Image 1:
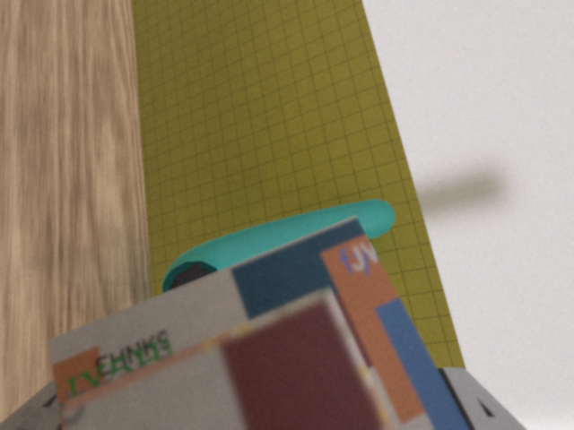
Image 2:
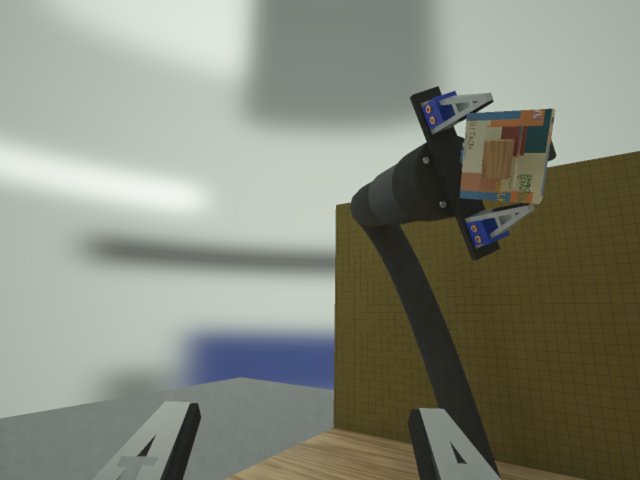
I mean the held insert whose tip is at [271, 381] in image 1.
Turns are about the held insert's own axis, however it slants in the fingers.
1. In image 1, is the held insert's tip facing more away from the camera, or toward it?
Away

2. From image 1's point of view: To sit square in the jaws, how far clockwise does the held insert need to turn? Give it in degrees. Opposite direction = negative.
24
